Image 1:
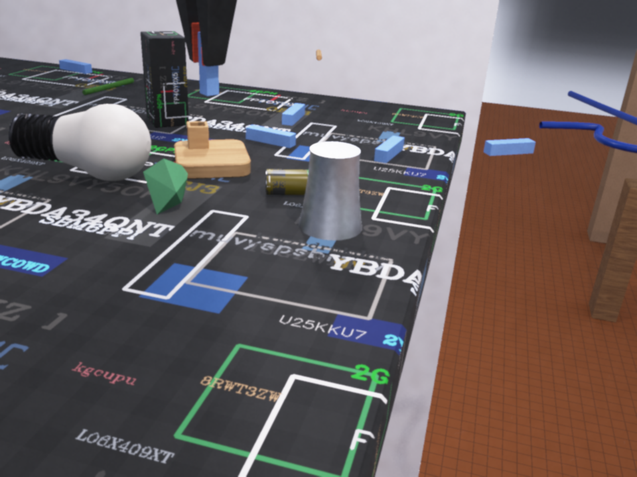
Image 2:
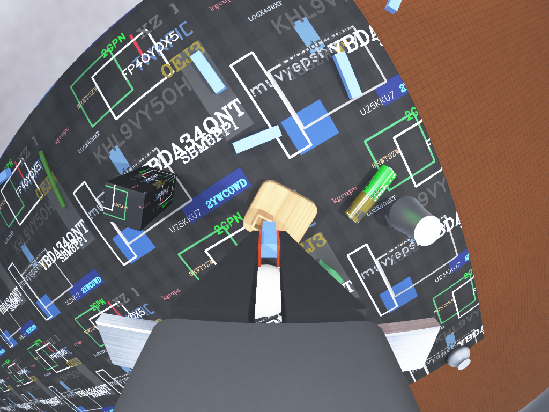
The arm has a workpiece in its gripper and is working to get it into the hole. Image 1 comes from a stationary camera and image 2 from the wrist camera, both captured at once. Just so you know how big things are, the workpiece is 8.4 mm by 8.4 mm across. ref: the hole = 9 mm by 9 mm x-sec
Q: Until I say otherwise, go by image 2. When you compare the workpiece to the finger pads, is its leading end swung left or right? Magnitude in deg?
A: 0.0°

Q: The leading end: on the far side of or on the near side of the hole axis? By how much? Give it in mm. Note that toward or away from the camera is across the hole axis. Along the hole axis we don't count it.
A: 6.2 mm to the near side

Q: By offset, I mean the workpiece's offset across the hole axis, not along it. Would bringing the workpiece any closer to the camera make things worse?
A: Yes

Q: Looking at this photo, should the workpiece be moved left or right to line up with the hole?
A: It should be moved left.

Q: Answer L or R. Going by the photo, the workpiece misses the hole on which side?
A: R

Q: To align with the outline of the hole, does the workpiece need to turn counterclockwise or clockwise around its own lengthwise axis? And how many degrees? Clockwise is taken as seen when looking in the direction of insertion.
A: 27.5° clockwise

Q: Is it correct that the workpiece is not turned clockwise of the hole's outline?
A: Yes

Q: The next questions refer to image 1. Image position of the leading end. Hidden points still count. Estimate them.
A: (209, 93)

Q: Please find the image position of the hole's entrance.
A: (197, 123)

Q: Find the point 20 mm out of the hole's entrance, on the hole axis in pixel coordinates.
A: (196, 91)

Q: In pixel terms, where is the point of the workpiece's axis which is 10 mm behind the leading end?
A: (209, 77)

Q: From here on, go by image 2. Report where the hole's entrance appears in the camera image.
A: (261, 225)

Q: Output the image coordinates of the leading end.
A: (269, 227)

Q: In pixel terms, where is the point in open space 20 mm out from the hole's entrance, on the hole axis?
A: (260, 235)

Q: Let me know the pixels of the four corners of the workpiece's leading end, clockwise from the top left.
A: (262, 221), (275, 221), (275, 233), (262, 232)

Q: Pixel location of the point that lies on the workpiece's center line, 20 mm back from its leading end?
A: (269, 239)

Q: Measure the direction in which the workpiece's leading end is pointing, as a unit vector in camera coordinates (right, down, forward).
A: [-0.01, -0.29, 0.96]

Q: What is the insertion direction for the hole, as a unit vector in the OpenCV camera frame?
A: [-0.01, -0.29, 0.96]

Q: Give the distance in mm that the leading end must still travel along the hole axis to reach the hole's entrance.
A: 19.3 mm

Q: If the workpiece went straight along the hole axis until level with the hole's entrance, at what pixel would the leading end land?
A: (269, 217)

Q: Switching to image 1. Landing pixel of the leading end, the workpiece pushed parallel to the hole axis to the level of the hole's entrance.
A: (210, 124)
